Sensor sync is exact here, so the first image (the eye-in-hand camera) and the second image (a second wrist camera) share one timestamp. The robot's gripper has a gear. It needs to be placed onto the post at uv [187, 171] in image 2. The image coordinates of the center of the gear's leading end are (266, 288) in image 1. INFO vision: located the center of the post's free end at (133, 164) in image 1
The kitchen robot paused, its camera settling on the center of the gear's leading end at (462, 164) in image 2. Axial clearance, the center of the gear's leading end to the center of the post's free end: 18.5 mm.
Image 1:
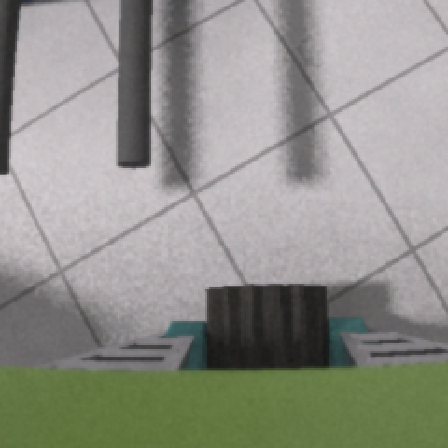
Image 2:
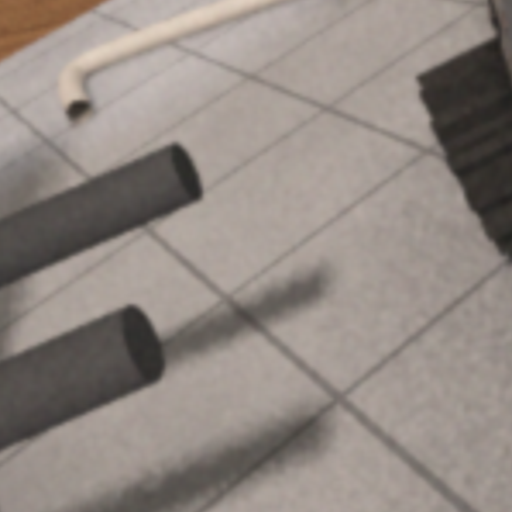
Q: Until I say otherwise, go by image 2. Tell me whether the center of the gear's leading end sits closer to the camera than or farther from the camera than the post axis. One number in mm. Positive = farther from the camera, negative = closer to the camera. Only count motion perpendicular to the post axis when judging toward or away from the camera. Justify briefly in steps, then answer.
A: Image 2: leading end at (462, 164), post at (187, 171)
Image 1: leading end at (266, 288), post at (133, 164)
Let g be the gap along the axis, d the offset away from image 2's camera, and s the offset downward in image 2
s ≈ 9.4 mm
In image 2 it looks 25.0 mm out along the axis: 0.95 g + 0.3 d - 0.02 s = 25.0
In image 1 it looks 22.4 mm across the axis (right is positive): 0.98 d - 0.2 s = 22.4
Solving: g = 18.7 mm, d = 24.8 mm
So: +24.8
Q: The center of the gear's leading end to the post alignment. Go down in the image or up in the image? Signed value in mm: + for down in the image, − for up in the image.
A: -9.4
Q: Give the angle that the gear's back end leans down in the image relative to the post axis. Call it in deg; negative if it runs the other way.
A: -3
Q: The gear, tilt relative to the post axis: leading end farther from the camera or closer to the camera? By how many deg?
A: 2° farther
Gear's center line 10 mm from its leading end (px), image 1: (267, 346)
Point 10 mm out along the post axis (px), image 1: (134, 231)
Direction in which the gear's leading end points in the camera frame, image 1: [-0.02, -0.98, 0.21]
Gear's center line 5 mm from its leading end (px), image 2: (506, 143)
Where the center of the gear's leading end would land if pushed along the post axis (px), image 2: (297, 237)
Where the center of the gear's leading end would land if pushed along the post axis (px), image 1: (262, 182)
